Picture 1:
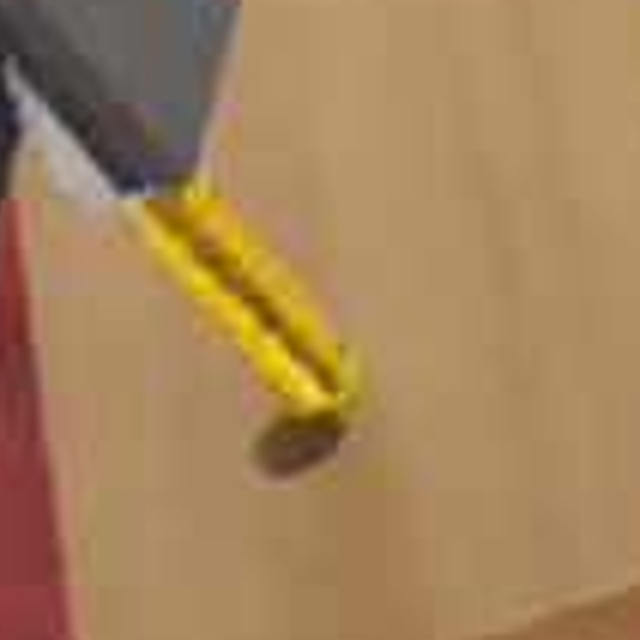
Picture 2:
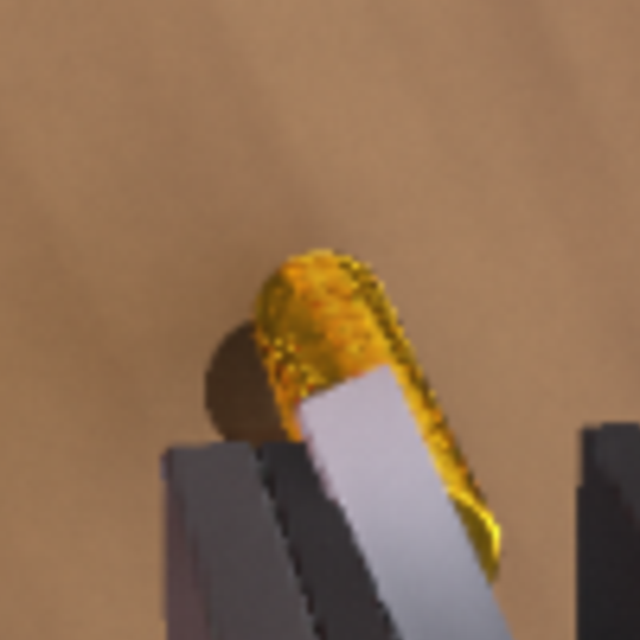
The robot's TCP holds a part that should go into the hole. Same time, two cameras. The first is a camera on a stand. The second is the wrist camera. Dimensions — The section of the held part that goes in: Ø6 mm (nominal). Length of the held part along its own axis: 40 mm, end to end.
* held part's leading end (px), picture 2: (318, 315)
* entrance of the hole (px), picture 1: (297, 441)
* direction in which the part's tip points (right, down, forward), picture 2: [-0.13, -0.34, 0.93]

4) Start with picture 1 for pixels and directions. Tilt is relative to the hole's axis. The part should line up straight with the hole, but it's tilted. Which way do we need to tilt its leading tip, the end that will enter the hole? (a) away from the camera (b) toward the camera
b

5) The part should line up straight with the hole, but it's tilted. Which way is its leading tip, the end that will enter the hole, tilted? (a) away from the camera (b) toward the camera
a

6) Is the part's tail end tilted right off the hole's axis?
no

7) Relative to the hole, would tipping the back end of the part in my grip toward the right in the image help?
Yes
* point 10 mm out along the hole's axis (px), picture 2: (331, 428)

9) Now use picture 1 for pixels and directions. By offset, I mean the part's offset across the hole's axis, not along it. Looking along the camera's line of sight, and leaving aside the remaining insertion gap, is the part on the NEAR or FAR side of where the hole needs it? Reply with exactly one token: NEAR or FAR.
FAR

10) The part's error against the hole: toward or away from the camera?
Away
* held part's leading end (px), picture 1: (319, 381)
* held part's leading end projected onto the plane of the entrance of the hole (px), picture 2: (307, 307)
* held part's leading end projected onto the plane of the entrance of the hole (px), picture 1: (330, 404)
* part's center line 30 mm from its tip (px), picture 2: (432, 585)
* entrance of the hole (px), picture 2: (278, 387)
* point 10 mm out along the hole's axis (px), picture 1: (246, 336)
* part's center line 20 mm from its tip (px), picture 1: (177, 209)
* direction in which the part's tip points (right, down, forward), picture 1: [0.51, 0.61, 0.61]

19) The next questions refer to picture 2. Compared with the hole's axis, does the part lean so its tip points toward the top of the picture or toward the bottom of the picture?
up
